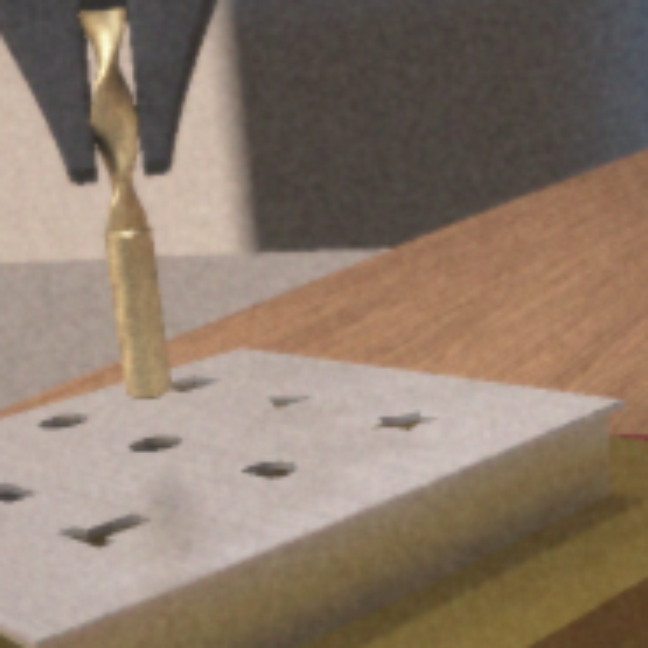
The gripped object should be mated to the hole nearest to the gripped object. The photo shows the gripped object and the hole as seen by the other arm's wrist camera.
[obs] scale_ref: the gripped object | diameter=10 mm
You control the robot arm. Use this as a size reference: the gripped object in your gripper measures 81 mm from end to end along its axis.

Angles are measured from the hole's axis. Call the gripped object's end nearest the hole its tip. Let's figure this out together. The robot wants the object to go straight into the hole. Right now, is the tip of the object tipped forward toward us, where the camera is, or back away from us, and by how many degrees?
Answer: Back away from us, 5 degrees.
